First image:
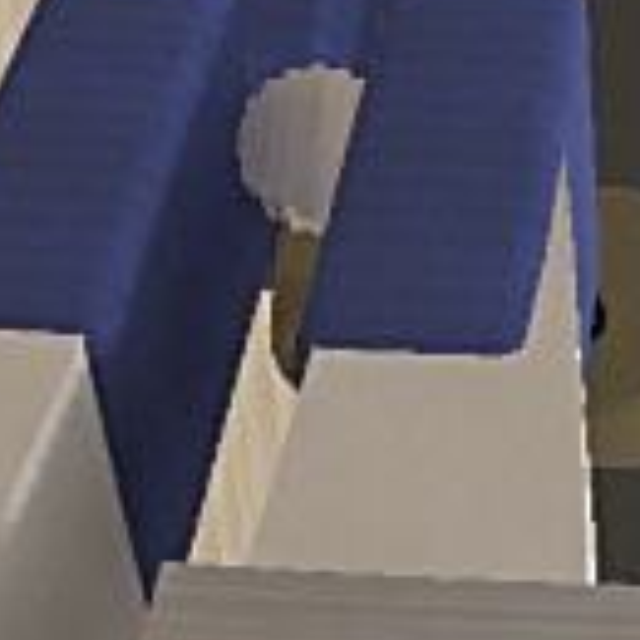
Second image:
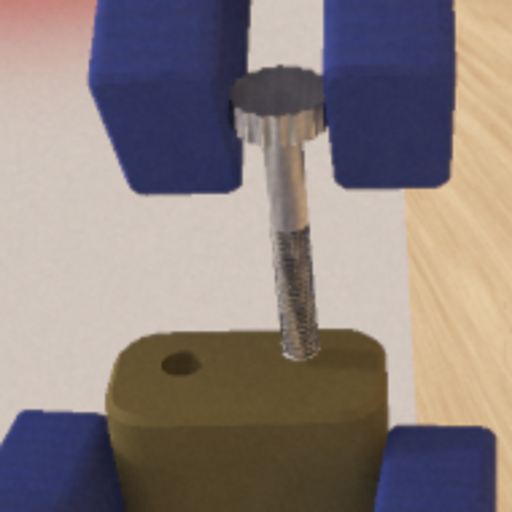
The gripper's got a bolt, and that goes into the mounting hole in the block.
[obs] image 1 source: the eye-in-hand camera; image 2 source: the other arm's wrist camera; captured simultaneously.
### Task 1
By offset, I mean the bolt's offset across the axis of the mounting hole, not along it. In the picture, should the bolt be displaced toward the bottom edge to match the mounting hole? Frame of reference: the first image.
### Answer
No
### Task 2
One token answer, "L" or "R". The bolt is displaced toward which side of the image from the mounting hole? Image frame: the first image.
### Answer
L
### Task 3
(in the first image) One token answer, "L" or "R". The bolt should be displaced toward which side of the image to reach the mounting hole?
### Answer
R
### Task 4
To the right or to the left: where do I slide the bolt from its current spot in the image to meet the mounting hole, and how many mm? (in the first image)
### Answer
To the right, 10 mm
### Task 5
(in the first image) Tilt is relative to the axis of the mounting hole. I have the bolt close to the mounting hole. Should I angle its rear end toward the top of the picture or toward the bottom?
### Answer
Bottom
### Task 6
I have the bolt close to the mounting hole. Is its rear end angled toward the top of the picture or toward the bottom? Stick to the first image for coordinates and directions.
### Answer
Top
